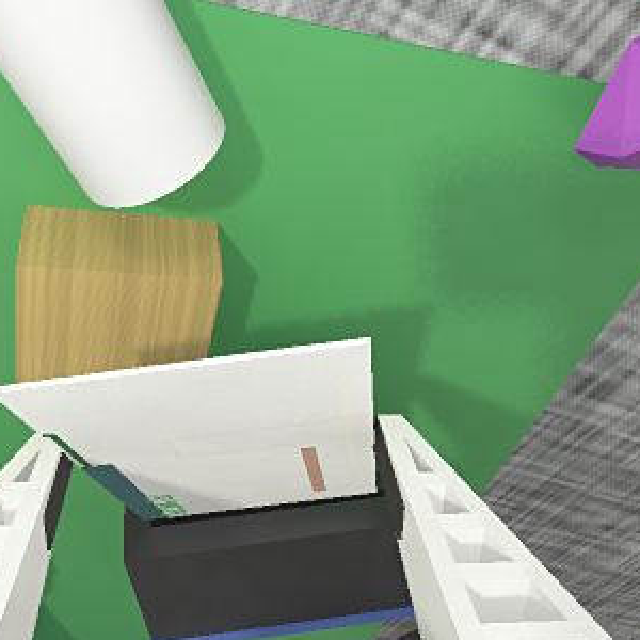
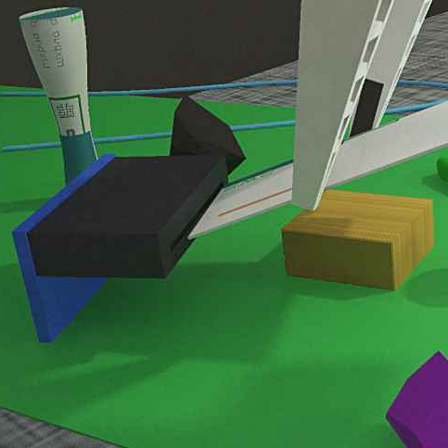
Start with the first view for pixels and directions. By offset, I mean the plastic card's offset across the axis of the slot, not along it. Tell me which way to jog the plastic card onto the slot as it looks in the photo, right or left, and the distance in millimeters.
Right, 2 millimeters
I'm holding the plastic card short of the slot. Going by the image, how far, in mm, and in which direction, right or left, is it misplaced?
2 mm, left
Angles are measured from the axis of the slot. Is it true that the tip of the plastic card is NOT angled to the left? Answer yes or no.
yes
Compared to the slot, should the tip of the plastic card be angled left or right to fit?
Left.
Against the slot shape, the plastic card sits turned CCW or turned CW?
CW
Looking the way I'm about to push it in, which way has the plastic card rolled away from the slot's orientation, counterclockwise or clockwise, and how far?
Clockwise, 3°.
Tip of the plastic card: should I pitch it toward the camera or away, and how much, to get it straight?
Toward, 18°
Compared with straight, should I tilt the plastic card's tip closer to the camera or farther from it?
Closer to the camera.
